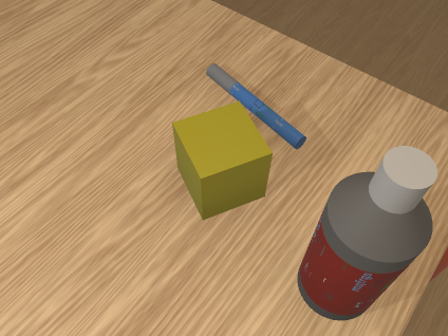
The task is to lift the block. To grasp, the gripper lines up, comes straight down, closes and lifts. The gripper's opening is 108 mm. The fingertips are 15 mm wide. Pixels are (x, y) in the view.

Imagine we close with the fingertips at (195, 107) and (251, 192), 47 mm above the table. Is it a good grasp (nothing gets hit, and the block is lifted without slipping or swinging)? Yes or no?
Yes
